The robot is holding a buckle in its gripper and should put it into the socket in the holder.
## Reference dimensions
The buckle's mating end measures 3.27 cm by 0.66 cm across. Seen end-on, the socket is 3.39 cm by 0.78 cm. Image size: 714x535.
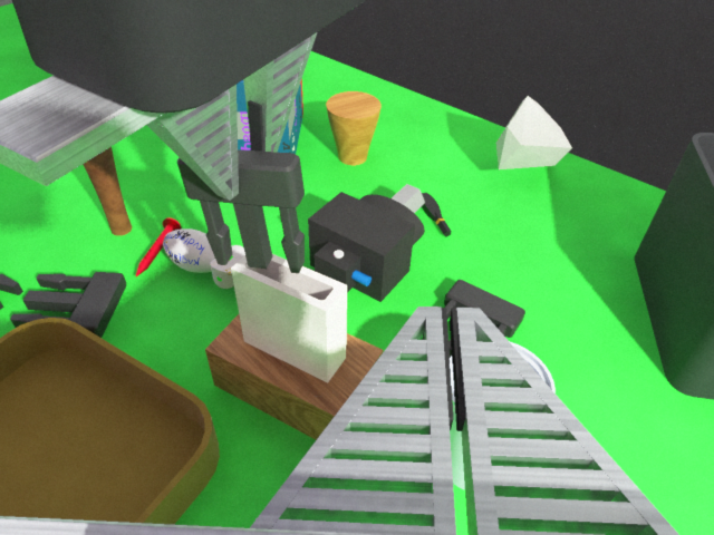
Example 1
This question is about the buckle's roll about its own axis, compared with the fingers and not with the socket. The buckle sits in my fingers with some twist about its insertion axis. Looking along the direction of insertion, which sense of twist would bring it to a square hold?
Clockwise
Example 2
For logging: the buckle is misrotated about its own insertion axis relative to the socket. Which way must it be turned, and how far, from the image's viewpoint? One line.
clockwise 16.6 degrees
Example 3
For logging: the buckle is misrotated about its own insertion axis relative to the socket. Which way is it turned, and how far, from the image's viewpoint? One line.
counterclockwise 16.6 degrees
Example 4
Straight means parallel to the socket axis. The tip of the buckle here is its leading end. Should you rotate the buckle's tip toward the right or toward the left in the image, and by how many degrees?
Toward the left, 4.2°
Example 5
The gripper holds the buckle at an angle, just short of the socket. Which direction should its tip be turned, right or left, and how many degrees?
Left, 4.2 degrees
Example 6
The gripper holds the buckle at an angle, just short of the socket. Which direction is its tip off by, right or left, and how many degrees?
Right, 4.2 degrees
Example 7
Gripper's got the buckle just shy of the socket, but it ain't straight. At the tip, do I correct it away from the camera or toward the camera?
Away
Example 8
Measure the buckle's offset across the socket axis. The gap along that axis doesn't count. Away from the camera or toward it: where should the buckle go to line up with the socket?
Away from it
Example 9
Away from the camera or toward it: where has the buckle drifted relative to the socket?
Toward it
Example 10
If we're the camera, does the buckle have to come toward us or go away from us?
away from us
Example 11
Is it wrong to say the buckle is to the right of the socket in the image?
Yes
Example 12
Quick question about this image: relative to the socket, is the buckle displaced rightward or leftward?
It's displaced leftward.
